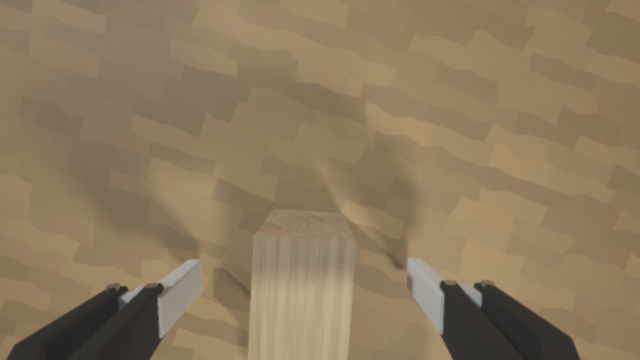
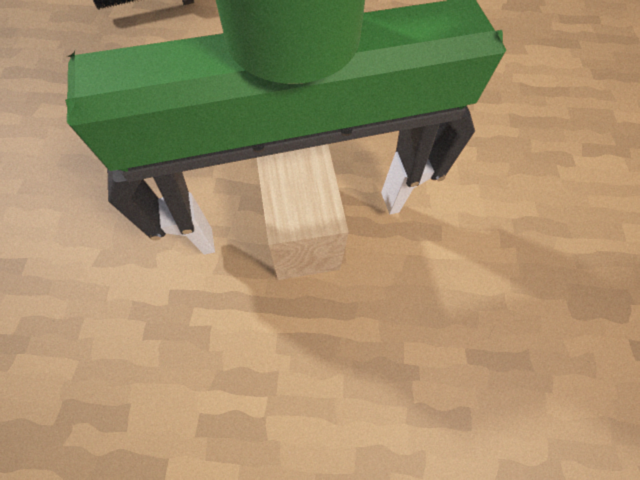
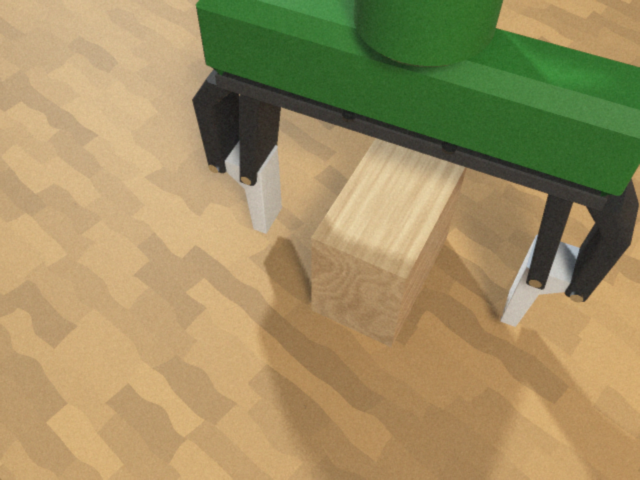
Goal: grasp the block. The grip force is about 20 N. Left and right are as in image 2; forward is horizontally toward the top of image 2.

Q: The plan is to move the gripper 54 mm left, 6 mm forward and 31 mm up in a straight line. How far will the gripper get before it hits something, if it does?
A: About 43 mm
